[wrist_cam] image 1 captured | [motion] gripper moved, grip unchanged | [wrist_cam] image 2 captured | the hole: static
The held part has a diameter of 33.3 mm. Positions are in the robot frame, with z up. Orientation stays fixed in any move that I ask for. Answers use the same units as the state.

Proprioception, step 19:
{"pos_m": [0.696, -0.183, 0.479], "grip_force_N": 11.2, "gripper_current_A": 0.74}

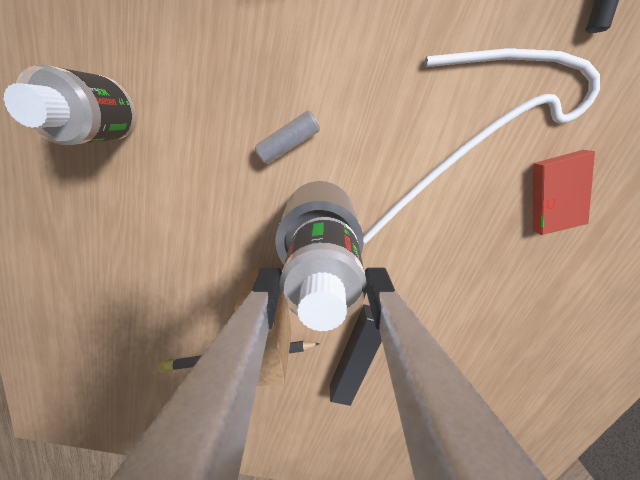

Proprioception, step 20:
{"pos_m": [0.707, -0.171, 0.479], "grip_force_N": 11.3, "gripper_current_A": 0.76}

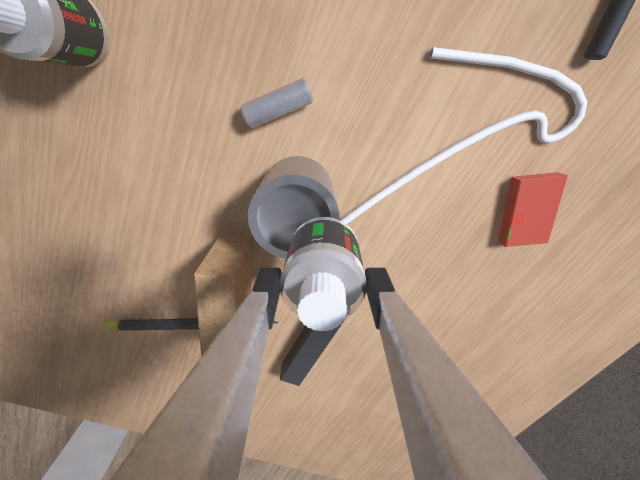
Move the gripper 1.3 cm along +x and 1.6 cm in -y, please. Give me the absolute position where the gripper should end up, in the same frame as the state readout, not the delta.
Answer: [0.720, -0.187, 0.479]
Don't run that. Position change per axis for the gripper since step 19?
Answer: [0.011, 0.012, 0.000]
